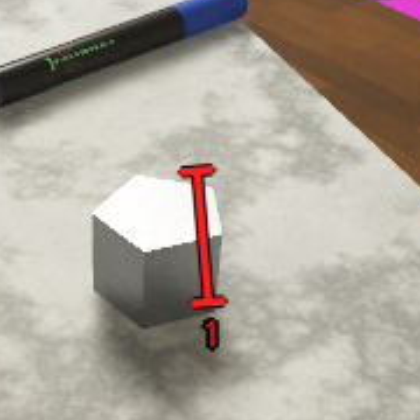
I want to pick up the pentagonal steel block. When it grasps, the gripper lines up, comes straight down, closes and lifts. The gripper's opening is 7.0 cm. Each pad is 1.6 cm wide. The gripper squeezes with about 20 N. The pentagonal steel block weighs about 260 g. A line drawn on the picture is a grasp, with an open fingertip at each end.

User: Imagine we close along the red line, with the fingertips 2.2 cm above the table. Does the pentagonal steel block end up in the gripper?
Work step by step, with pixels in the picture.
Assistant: Open fingertips: (196, 171) and (208, 302)
Way in: clear.
The fingers overlap it by 0.8 cm from their tips.
Width at the pads: 3.2 cm
Once gripped, the pads press on it about 20° from head-on.
Weight: about 260 g
Center of mass: (159, 250), 1.3 cm horizontally from the middle of where it's gripped
The pads can hold that.
Answer: Yes
